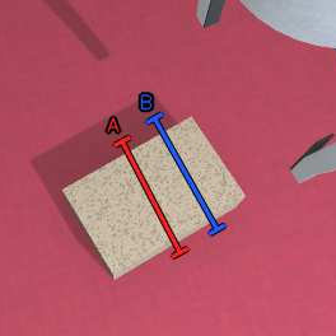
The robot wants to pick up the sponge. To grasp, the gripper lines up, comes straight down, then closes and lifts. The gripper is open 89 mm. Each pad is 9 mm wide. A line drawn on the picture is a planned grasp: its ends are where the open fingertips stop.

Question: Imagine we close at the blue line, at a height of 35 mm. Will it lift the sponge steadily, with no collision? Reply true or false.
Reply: false
